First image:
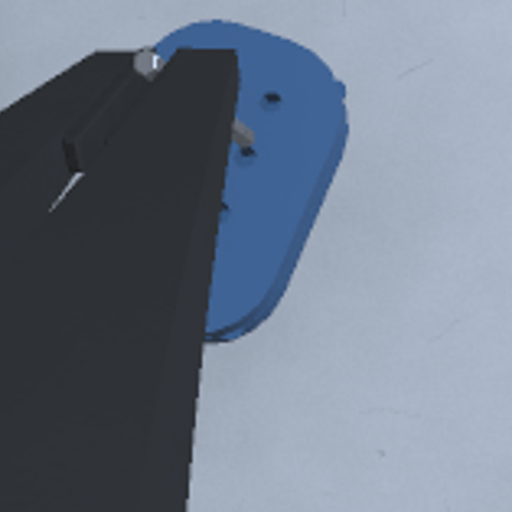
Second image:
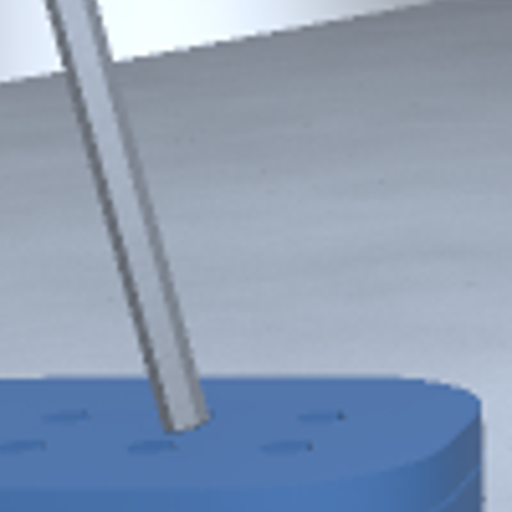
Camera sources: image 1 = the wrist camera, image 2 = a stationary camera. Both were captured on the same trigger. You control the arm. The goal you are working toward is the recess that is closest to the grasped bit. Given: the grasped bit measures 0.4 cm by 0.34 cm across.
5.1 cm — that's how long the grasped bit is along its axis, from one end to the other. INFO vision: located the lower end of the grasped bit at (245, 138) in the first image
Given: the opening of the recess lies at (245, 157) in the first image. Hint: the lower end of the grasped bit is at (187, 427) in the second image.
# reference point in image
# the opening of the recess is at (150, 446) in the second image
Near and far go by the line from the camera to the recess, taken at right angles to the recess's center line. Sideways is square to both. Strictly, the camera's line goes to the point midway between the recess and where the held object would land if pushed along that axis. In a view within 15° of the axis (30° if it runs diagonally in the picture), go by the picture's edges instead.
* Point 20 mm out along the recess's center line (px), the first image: (218, 112)
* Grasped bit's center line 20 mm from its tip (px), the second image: (121, 187)
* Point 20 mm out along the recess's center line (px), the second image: (131, 201)
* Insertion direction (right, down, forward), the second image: [0.07, 0.94, 0.34]
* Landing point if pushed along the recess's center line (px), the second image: (188, 444)
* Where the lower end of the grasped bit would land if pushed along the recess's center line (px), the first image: (247, 141)
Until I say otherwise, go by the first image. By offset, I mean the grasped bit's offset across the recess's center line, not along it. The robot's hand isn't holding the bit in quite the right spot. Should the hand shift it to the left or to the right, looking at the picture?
It should shift it to the left.
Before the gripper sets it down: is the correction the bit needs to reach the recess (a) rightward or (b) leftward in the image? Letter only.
b
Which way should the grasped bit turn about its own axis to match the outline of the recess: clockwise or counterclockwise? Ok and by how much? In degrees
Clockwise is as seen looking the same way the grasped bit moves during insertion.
Hard to tell from this view: somewhere between 30° clockwise and 5° counterclockwise. A closer look or another angle would help.
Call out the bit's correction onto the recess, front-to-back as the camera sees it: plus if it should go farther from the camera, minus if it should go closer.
-3 mm
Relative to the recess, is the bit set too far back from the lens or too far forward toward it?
Too far back from the lens, 3 mm.
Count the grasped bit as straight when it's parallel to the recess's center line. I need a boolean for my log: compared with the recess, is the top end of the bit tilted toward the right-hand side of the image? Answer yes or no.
no
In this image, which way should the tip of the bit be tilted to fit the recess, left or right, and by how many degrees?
Left, 8 degrees
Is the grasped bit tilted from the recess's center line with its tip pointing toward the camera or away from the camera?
Away
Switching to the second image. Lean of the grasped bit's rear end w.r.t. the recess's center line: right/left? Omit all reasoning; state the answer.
Left
